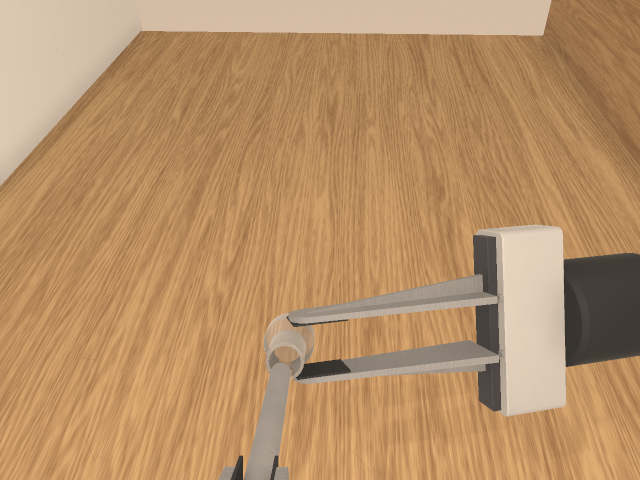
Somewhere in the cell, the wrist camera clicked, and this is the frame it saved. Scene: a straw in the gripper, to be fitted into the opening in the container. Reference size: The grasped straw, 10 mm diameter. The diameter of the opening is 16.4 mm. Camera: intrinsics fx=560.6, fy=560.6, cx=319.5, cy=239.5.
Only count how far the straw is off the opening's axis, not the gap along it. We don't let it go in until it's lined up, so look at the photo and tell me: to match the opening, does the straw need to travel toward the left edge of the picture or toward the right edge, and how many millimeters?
Toward the right edge, 0.8 mm
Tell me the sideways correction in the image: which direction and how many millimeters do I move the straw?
Right, 0.8 mm
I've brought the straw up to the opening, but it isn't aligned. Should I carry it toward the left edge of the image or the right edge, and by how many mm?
The right edge, 0.8 mm
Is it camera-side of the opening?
No.
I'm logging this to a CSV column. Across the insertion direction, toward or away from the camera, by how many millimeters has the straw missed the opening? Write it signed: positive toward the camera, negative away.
-3.9
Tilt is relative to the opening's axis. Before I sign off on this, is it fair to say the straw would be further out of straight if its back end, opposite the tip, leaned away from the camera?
Yes
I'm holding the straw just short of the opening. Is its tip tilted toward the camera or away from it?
Toward the camera.
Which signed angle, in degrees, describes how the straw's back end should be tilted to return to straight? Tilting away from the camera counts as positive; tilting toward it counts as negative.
-2.5°
